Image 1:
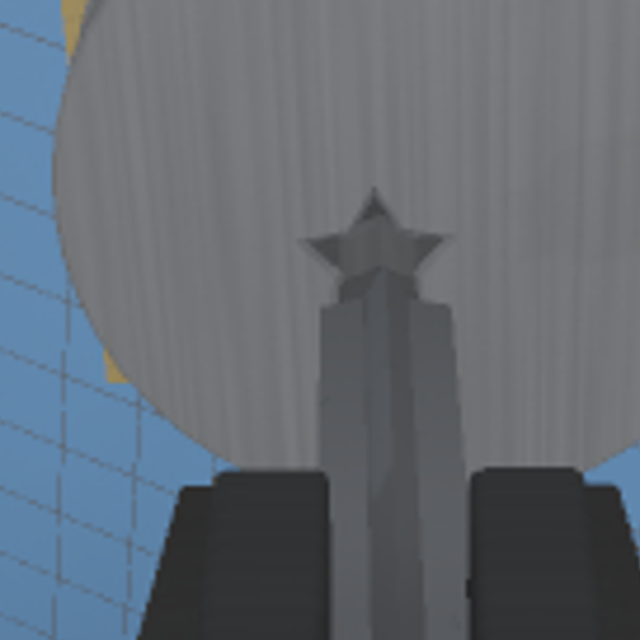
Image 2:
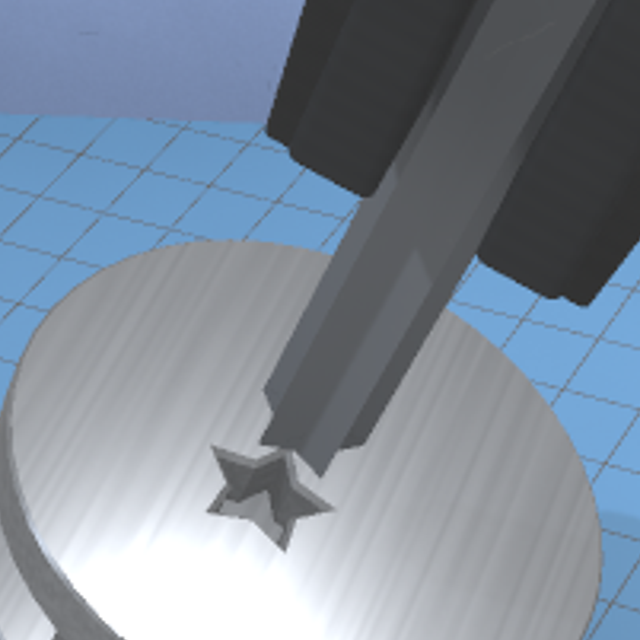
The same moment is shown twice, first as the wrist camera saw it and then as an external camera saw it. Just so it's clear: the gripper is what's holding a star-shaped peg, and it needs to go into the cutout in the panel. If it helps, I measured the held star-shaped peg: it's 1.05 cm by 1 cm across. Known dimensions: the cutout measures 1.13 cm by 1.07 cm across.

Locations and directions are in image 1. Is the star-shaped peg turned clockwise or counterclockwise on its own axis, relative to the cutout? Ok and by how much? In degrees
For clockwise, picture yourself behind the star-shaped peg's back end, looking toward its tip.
Clockwise, 1°
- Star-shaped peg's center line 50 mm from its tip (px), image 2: x=522, y=39
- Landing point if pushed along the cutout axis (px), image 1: x=385, y=265
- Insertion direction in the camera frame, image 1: [0.00, -0.63, 0.78]
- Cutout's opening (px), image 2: x=265, y=492
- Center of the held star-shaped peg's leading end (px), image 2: x=306, y=429
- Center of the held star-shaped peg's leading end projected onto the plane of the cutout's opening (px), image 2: x=271, y=497

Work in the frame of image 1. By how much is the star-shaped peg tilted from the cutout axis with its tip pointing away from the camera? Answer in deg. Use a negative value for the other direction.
-1

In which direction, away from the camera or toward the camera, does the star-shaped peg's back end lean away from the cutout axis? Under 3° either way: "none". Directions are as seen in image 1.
none
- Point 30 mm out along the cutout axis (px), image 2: x=373, y=283
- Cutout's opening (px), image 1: x=377, y=263

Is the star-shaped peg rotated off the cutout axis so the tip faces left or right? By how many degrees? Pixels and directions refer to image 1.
Left, 1°
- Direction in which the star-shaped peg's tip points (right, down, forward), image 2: [-0.37, 0.54, 0.76]
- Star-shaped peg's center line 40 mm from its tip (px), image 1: x=396, y=618
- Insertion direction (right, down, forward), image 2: [-0.36, 0.55, 0.75]
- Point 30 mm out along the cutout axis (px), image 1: x=375, y=451
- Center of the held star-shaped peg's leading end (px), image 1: x=385, y=325

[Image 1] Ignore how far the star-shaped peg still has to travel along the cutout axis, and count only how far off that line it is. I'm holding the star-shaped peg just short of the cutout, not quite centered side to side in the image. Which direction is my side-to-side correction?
Leftward.

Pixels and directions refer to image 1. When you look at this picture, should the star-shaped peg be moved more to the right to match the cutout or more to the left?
left
